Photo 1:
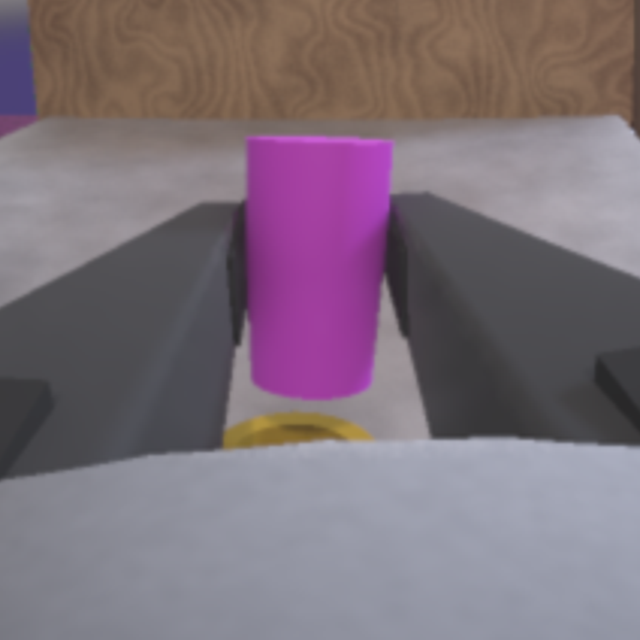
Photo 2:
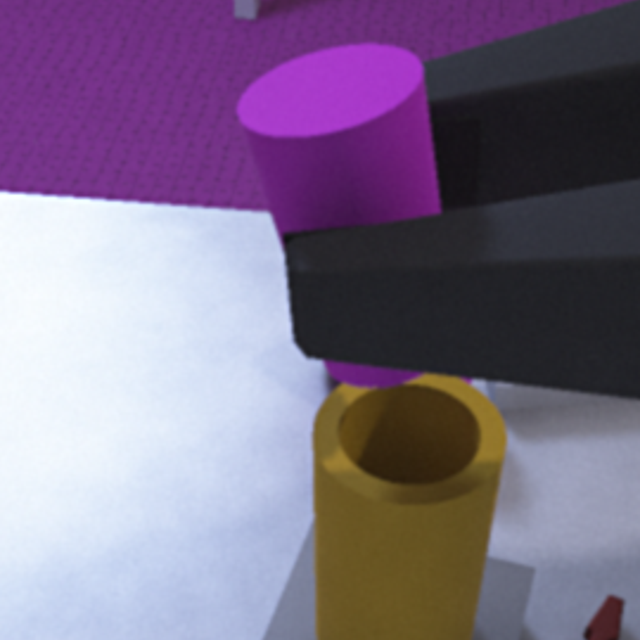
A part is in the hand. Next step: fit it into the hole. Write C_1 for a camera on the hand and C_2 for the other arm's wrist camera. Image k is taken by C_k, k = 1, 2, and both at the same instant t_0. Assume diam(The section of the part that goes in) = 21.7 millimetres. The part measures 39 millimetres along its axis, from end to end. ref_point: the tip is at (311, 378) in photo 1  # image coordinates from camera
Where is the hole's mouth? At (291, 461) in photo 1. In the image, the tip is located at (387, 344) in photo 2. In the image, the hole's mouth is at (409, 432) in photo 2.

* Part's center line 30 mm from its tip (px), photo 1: (317, 195)
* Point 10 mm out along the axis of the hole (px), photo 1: (287, 413)
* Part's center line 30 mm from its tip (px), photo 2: (343, 154)
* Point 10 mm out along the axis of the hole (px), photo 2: (413, 383)
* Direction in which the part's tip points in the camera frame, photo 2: [0.20, 0.67, 0.72]
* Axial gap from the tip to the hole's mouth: 14.2 mm
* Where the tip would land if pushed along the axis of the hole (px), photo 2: (383, 415)
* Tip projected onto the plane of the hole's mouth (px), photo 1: (315, 447)
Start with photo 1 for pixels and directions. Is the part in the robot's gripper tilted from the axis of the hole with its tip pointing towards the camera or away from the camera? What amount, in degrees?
Towards, 12°
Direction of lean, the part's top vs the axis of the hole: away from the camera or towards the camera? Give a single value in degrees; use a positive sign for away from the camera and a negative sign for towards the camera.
+12
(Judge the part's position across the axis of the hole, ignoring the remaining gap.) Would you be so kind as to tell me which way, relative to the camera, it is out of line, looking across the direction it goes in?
Away from the camera
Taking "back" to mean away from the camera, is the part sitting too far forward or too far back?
too far back
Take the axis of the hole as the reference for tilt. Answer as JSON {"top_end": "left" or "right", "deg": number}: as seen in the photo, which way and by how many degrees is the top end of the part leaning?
{"top_end": "right", "deg": 5}
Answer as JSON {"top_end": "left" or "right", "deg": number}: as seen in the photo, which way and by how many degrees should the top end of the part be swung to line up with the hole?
{"top_end": "left", "deg": 5}
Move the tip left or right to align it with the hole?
Left
